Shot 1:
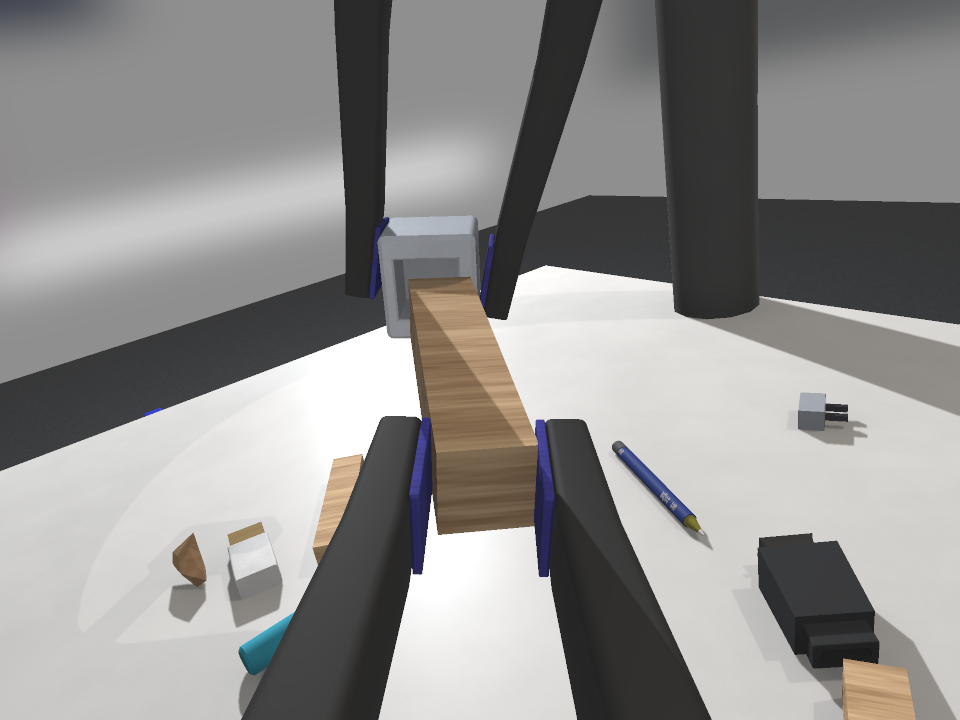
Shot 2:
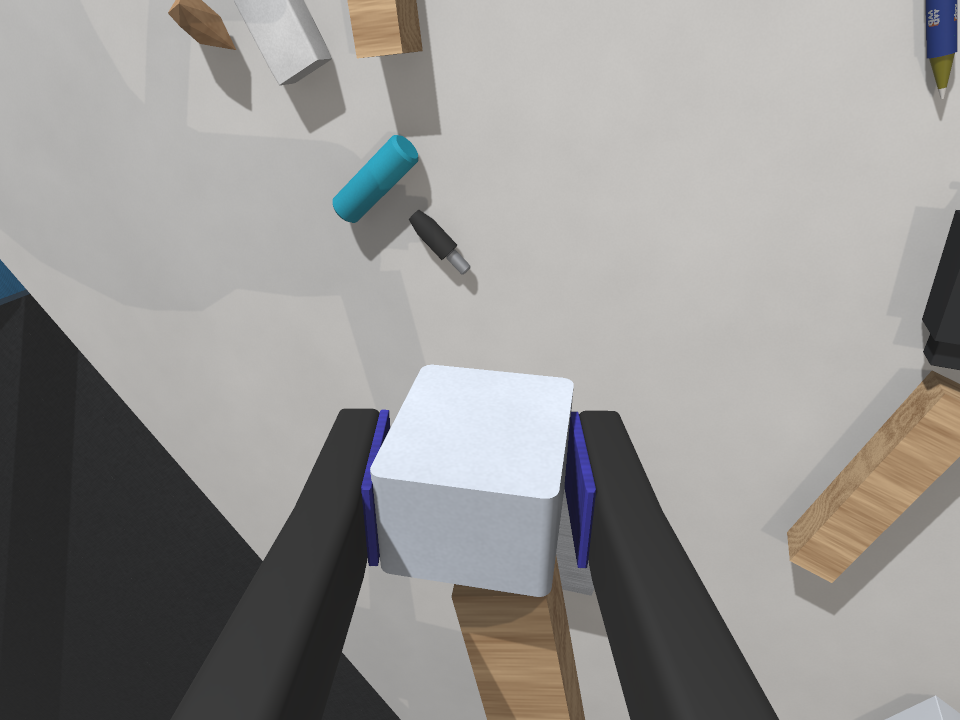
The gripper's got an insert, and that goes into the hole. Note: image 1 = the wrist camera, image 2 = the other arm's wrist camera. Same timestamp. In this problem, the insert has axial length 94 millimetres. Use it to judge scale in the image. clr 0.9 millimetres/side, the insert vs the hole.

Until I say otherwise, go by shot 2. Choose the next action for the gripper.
Swing the insert's rear end 10° left, pivoting on its tip. Roll it 3° counterclockwise, as seen from its rear end. Shift the insert 5.2 mm left. Then push it straight in.
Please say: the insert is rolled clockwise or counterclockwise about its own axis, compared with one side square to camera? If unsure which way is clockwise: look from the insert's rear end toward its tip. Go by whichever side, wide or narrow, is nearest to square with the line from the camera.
Counterclockwise
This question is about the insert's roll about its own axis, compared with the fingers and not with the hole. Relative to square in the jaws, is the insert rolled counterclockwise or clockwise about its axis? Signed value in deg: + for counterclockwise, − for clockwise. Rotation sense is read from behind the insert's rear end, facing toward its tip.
0
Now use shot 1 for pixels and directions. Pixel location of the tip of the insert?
(440, 306)
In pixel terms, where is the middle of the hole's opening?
(427, 290)
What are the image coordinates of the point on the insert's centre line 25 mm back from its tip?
(448, 340)
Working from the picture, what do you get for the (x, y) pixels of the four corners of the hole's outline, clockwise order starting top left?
(393, 260), (457, 259), (460, 319), (398, 320)
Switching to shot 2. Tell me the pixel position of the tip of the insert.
(503, 559)
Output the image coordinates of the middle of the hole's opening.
(478, 518)
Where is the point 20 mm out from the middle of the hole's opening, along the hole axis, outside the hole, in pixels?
(478, 587)
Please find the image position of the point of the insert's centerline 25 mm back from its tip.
(521, 638)
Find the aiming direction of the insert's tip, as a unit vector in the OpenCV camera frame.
[-0.18, -0.86, -0.48]
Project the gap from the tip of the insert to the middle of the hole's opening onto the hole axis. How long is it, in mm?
11.8 mm
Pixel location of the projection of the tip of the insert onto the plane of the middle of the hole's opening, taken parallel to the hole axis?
(504, 518)
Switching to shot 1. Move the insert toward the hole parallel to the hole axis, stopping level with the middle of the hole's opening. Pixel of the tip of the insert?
(443, 293)
